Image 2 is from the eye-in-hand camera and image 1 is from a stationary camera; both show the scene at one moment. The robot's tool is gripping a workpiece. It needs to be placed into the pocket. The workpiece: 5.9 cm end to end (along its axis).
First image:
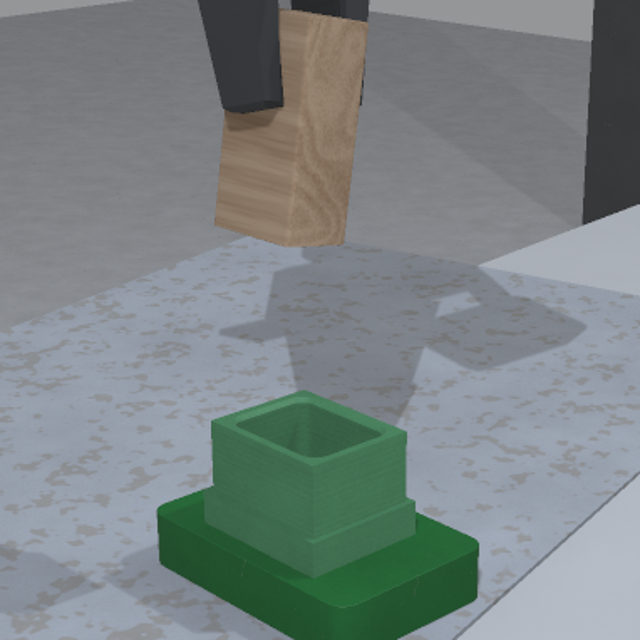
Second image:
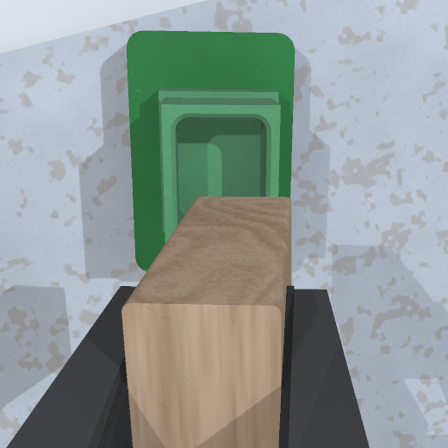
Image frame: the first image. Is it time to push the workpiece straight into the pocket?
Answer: No. Tilt the workpiece's tail end 7° to the left and 6° toward the viewer, pivoting on its tip. Move the workpiece 0.0073 m to the right and 0.0035 m toward the viewer. Then slide it straight in.
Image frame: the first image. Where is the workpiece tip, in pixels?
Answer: (278, 234)
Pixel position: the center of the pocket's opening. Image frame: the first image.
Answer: (308, 425)
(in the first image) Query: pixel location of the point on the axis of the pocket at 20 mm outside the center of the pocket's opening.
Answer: (307, 359)
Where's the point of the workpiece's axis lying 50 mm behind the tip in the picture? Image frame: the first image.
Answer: (298, 48)
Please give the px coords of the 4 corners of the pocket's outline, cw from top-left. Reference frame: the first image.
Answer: (230, 420), (303, 396), (387, 431), (314, 458)
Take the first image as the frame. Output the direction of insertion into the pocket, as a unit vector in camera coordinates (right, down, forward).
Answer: [-0.03, 0.93, 0.37]
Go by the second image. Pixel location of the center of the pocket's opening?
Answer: (221, 177)
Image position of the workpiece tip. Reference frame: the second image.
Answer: (244, 261)
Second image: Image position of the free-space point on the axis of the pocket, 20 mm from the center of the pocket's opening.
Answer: (224, 193)
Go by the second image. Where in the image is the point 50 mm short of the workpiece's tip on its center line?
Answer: (213, 372)
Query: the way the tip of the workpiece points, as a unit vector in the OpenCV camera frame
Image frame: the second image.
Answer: [0.06, -0.30, 0.95]
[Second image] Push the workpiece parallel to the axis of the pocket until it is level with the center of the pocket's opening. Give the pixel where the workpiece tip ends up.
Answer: (232, 201)
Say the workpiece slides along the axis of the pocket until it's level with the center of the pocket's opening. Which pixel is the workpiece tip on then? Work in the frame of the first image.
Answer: (282, 421)
